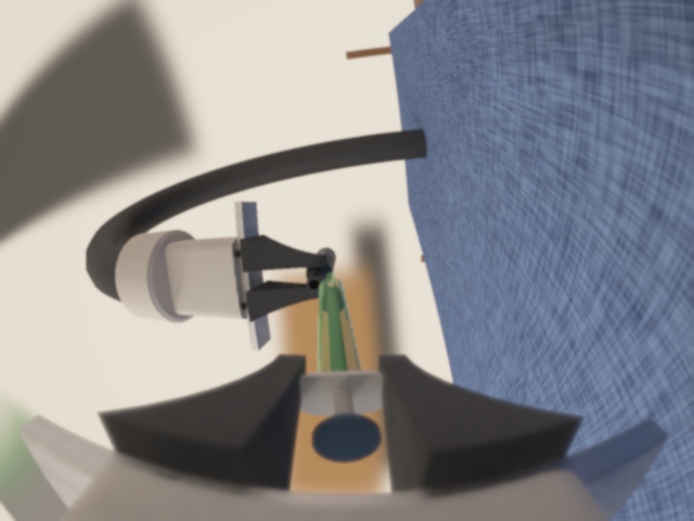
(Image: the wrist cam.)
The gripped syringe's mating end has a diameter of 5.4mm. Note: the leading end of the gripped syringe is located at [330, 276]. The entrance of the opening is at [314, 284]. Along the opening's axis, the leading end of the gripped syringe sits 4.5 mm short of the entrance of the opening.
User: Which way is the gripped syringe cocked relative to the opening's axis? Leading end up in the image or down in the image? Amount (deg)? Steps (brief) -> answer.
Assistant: Leading end at [330, 276]
50 mm back along its center line: [334, 316]
If it were straight, that would be at [323, 306]
The difference has a component of 10.0 px down in the image
At about 2.55 px/mm, that's 10.0 / 2.55 = 3.9 mm
Its back end leans asin(3.9 / 50) = 4° that way, so its leading end points up in the image
So: Up, 4 deg
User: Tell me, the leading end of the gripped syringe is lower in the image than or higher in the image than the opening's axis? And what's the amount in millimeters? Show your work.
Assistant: Leading end at [330, 276], opening at [314, 284]
Gap along the axis ≈ 4.5 mm
Pushed straight in, it lands at [330, 274]
Its miss has a component of 10.2 px up in the image
Scale that way ≈ 1.79 px/mm
Offset = 10.2 / 1.79 = 5.7 mm
So: Higher, 5.7 mm
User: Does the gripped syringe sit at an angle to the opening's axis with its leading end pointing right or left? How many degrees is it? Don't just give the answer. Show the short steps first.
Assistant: Leading end at [330, 276]
50 mm back along its center line: [334, 316]
If it were straight, that would be at [323, 306]
The difference has a component of 10.8 px right
At about 2.71 px/mm, that's 10.8 / 2.71 = 4.0 mm
Its back end leans asin(4.0 / 50) = 5° that way, so its leading end points left
So: Left, 5 deg
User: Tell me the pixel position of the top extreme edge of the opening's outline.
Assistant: [313, 279]
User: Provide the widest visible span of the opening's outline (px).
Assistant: 11 px
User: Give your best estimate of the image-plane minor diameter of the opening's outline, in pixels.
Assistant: 11 px
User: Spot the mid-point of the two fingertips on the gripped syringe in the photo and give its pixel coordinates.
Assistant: [342, 362]
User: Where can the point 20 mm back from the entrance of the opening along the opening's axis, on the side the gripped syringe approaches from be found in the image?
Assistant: [309, 294]
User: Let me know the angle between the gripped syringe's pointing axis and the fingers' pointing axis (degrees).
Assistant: 6 deg
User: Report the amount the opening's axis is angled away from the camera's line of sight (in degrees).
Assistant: 16 deg
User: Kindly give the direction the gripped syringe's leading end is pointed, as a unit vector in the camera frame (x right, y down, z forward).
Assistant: [-0.08, -0.25, 0.97]
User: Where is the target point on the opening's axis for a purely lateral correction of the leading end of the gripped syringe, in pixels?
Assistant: [313, 286]
